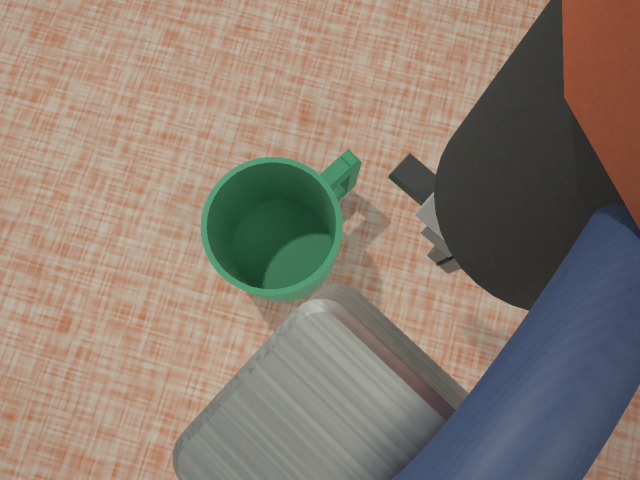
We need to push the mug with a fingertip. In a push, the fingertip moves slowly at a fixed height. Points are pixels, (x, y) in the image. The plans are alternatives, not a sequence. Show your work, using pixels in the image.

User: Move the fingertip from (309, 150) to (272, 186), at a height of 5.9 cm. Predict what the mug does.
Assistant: Center of mass: (285, 233)
Looking along the push, its line passes 2.4 cm right of the center of mass.
Pushing on the right turns it counterclockwise.
Answer: It slides, and turns counterclockwise by about 15° (seen from above).

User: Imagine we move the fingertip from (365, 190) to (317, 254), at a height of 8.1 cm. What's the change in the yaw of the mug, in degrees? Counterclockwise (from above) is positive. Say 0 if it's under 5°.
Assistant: Center of mass: (285, 233)
Looking along the push, its line passes 3.0 cm left of the center of mass.
Pushing on the left turns it clockwise.
Answer: -32
